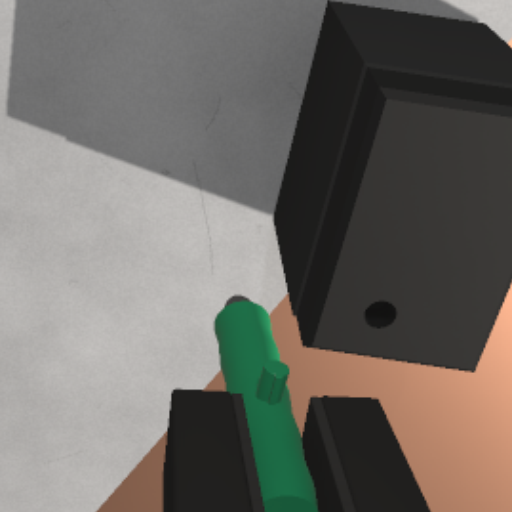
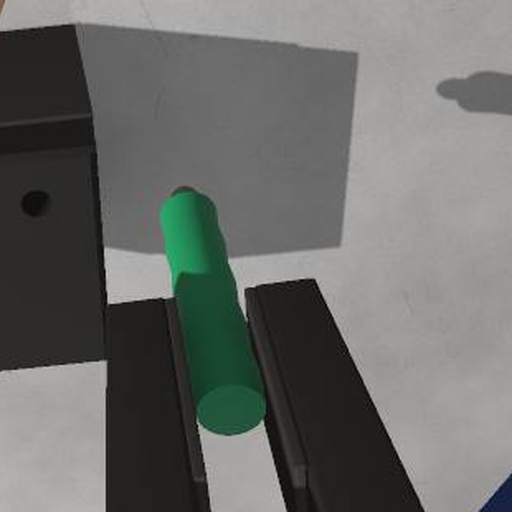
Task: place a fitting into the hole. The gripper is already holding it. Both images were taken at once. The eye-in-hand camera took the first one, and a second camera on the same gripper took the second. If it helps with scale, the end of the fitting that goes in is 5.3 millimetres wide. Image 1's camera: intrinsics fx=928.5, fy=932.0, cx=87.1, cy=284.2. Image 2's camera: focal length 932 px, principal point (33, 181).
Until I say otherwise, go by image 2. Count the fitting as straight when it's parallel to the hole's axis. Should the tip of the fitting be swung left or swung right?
It should be swung left.
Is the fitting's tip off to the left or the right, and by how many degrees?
The right, 3°
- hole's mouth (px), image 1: (380, 314)
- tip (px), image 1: (237, 304)
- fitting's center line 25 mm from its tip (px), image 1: (255, 386)
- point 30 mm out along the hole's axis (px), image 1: (415, 413)
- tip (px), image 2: (183, 194)
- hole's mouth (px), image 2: (36, 203)
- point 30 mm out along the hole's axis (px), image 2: (44, 304)
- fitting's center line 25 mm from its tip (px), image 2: (201, 276)
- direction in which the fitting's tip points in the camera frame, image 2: [0.02, -0.52, 0.85]
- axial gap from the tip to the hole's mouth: 3.0 mm
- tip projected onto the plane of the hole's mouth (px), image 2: (180, 186)
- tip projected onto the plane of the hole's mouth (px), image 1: (236, 295)
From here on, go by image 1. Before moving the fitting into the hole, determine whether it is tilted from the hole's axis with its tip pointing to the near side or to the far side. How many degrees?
near side, 2°
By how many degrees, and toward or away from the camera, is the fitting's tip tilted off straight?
2 degrees, toward the camera.
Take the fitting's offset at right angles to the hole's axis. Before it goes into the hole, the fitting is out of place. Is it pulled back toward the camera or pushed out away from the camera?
Pulled back
